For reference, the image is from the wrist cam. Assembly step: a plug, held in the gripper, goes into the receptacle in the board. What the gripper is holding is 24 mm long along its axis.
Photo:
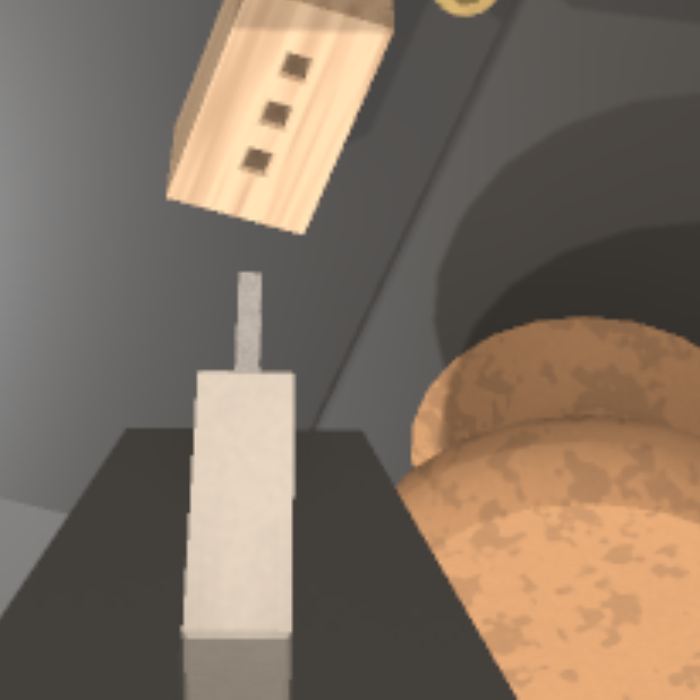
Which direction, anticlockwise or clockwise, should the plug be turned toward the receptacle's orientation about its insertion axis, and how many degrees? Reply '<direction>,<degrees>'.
clockwise,17.5
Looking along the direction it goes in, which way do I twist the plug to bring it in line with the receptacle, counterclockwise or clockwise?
Twist it 17.5° clockwise.
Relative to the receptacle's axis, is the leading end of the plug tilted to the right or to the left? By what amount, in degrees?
Left, 1.3°
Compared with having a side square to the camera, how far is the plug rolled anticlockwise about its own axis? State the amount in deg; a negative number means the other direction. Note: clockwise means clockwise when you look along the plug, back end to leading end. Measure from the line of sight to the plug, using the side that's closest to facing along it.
+1.0
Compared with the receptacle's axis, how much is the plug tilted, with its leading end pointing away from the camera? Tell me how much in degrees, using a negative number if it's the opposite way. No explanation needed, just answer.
-13.3
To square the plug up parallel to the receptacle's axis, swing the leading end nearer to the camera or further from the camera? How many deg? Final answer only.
Further, 13.3°
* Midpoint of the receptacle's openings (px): [277, 115]
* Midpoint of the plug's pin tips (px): [250, 320]
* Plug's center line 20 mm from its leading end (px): [239, 623]
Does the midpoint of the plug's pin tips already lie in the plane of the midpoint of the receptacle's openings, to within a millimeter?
No
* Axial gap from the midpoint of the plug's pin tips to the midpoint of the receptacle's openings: 21.9 mm
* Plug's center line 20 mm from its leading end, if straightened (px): [234, 578]
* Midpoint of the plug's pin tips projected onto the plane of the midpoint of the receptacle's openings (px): [262, 118]
